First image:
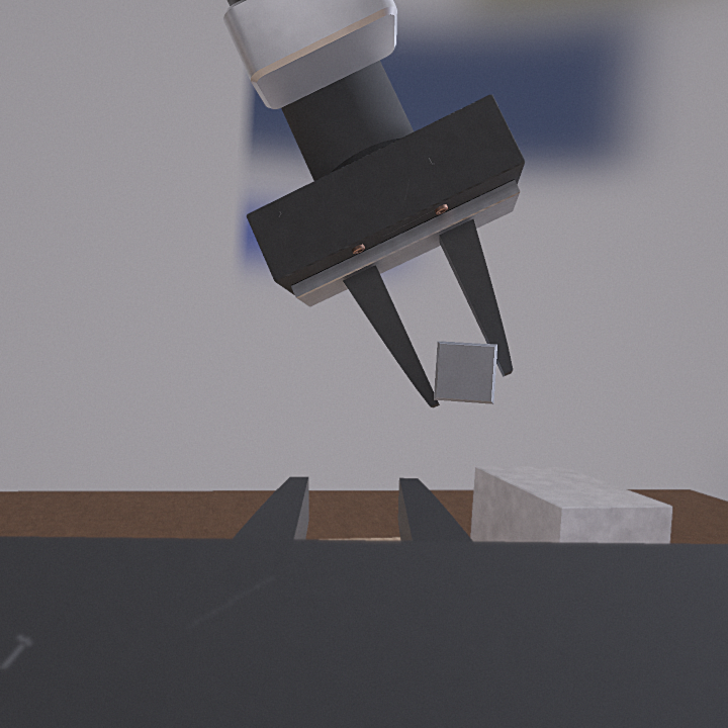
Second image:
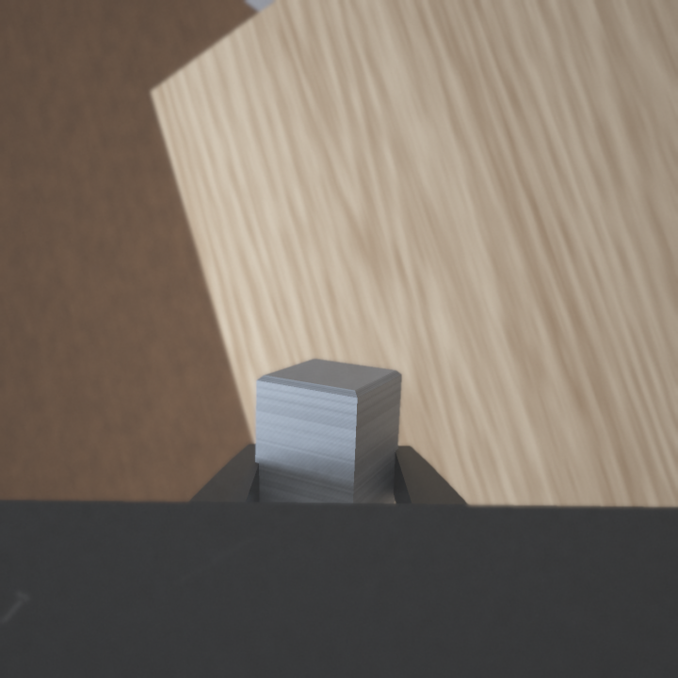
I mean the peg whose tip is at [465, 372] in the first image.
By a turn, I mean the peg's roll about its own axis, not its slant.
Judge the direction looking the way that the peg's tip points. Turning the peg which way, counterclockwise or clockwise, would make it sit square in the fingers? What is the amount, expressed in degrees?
28° clockwise
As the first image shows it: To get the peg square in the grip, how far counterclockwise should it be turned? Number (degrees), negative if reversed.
28
